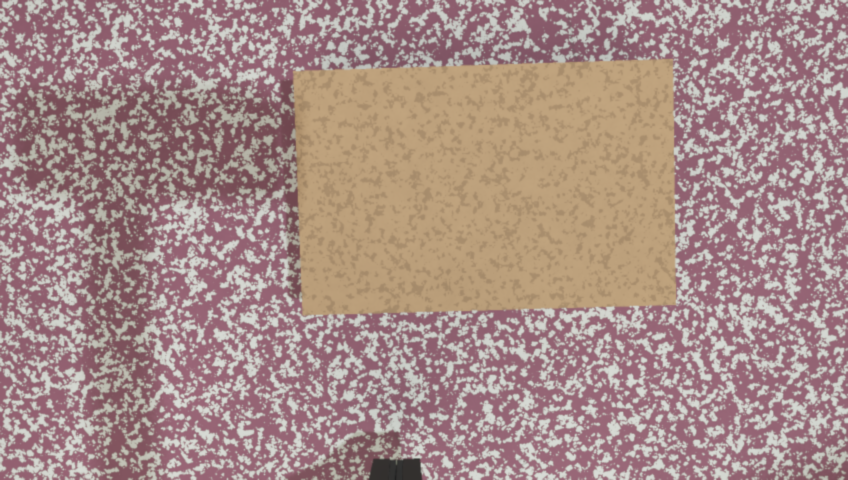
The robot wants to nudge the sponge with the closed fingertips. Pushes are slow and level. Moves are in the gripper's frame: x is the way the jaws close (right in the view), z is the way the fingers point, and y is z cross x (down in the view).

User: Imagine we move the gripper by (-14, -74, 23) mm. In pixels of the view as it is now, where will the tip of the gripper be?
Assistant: (341, 195)

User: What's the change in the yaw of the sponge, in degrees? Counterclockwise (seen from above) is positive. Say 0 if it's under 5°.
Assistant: -30
